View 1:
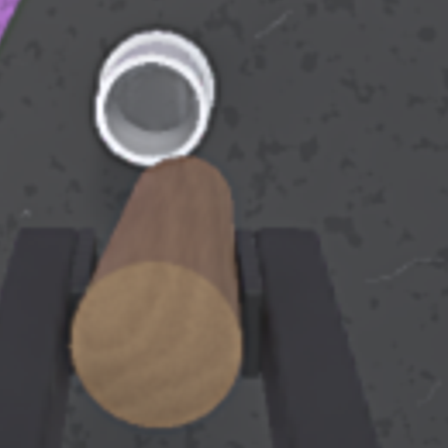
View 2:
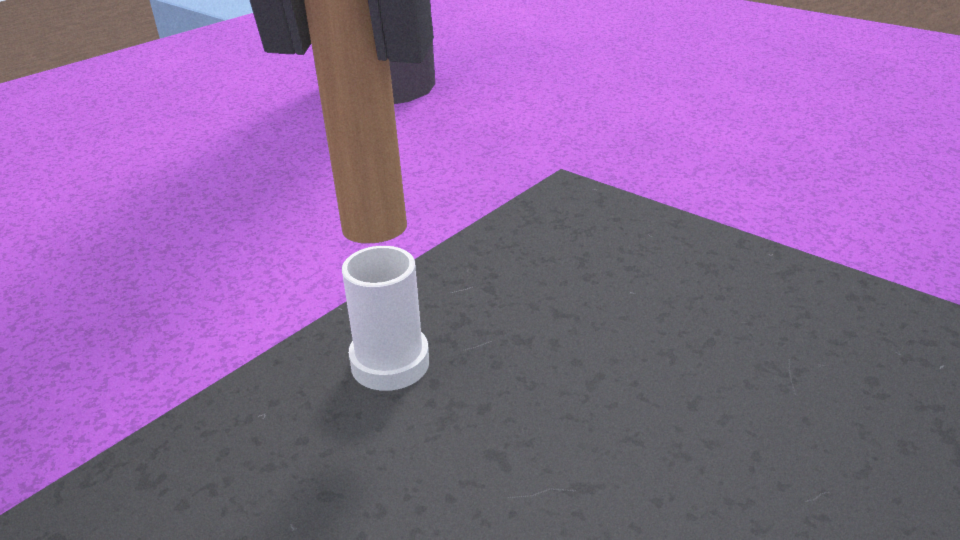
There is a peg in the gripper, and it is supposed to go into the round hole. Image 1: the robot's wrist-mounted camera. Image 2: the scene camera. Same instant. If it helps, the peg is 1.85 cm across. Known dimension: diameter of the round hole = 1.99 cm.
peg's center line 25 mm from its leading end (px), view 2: [363, 145]
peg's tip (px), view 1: [181, 204]
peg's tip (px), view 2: [374, 227]

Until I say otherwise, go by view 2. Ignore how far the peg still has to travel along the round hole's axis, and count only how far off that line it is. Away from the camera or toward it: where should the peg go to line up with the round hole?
Away from it

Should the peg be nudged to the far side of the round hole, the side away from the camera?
Yes

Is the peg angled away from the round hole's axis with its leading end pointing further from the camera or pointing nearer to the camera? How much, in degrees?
3° nearer
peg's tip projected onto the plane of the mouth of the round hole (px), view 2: [382, 293]
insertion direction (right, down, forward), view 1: [0.11, -0.13, 0.99]
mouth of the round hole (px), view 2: [378, 264]
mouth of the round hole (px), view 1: [151, 110]
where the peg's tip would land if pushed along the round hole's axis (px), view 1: [182, 179]
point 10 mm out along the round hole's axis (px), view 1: [150, 117]
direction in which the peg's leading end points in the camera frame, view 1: [0.14, -0.09, 0.99]
